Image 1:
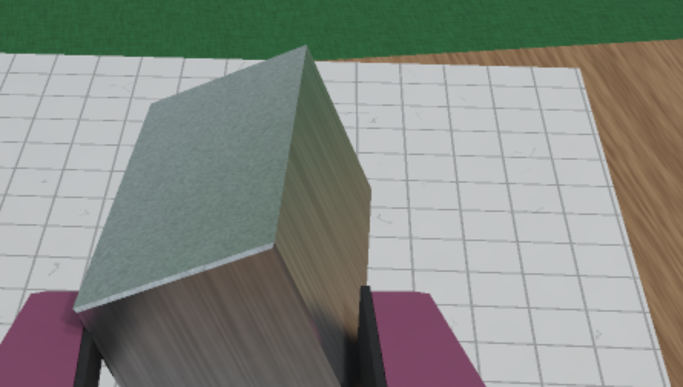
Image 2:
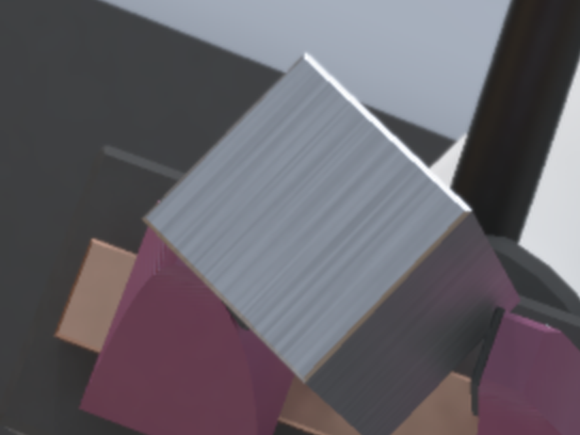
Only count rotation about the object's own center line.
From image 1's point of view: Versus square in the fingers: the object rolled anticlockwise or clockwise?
Anticlockwise
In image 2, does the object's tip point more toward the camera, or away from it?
Toward
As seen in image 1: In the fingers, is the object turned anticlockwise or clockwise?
Anticlockwise
